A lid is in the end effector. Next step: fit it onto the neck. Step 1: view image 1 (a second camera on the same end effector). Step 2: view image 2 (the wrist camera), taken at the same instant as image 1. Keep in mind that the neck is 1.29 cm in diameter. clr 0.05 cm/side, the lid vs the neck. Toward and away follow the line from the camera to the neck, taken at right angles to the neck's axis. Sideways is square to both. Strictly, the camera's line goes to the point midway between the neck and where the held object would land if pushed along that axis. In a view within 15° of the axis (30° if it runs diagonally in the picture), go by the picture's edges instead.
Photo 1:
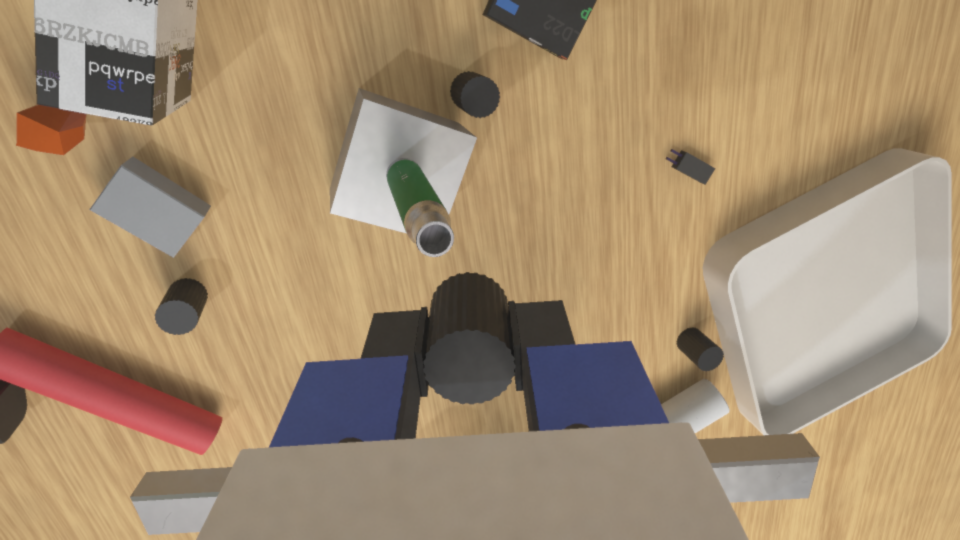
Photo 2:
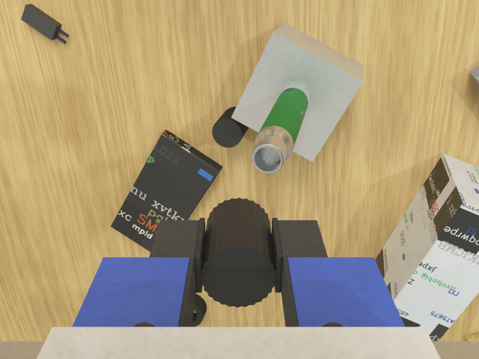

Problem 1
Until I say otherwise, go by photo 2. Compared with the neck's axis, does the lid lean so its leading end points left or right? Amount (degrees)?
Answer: 12.4° left
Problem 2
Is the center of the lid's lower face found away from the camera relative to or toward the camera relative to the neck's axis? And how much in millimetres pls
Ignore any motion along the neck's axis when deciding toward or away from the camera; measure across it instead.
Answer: 1.0 mm away
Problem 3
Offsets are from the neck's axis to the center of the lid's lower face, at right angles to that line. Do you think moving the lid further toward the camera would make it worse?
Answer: No
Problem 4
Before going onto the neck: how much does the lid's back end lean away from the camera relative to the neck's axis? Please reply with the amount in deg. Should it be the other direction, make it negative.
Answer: -5.7
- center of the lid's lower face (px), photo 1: (469, 306)
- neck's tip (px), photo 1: (435, 239)
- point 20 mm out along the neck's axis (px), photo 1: (447, 264)
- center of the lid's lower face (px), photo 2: (238, 225)
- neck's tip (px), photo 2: (267, 159)
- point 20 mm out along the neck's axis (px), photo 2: (257, 181)
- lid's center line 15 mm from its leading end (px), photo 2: (238, 254)
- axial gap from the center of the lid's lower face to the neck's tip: 48.3 mm
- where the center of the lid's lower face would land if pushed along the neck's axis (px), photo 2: (267, 161)
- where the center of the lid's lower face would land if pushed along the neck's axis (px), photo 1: (435, 236)
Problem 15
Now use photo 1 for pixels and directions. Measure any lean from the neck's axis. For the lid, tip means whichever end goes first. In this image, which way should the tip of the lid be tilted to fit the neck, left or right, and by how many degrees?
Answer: Left, 13.2 degrees
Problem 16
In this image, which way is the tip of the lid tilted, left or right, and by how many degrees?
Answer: Right, 13.2 degrees
